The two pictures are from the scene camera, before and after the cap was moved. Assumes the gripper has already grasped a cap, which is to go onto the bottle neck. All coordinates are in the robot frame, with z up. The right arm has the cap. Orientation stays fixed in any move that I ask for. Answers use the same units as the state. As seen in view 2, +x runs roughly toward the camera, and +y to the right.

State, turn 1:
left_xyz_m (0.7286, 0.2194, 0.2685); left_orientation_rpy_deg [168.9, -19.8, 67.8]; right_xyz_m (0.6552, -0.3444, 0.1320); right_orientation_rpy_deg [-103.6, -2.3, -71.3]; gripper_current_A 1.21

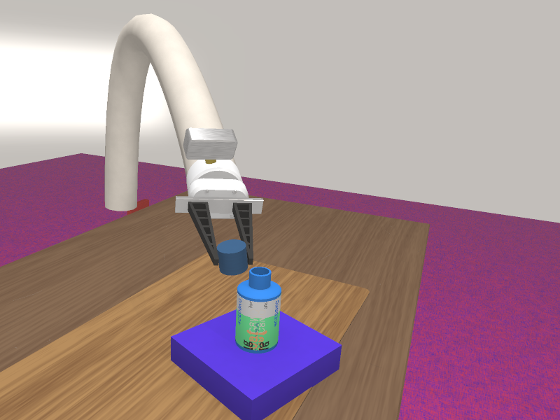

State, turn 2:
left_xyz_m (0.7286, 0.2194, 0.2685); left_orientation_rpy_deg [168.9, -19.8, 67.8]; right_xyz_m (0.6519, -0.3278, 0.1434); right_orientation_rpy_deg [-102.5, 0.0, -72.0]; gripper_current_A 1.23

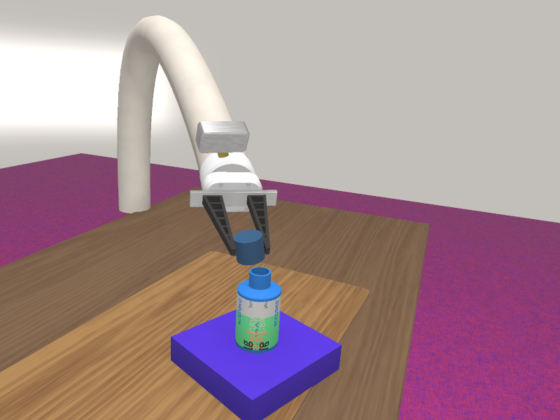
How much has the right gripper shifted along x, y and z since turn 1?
(-0.0033, 0.0166, 0.0114)
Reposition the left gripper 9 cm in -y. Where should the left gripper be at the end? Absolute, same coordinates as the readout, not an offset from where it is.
(0.7286, 0.1294, 0.2685)
